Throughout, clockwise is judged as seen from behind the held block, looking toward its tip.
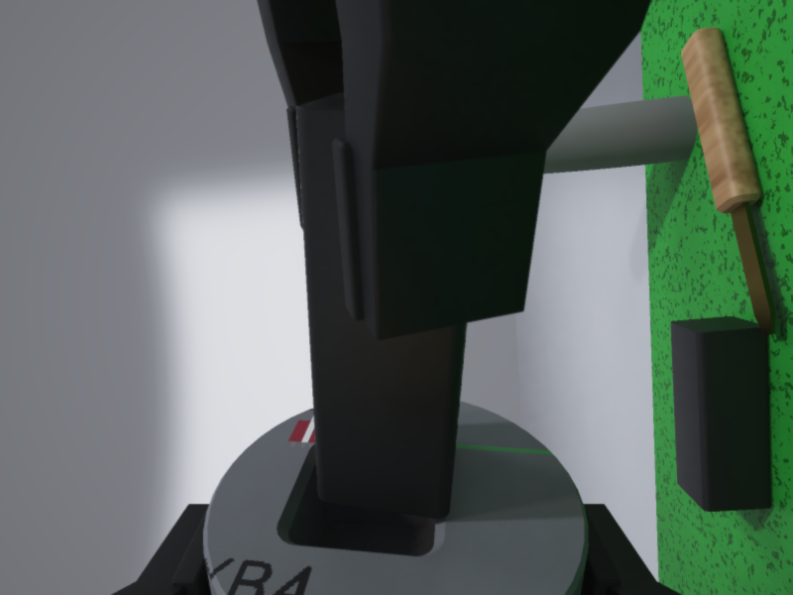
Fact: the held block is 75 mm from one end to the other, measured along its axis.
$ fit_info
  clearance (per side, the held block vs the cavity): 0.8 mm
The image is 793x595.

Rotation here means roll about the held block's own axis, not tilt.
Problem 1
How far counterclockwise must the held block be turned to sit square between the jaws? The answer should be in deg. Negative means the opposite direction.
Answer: 28
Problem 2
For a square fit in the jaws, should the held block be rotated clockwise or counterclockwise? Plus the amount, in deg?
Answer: Counterclockwise, 28 degrees
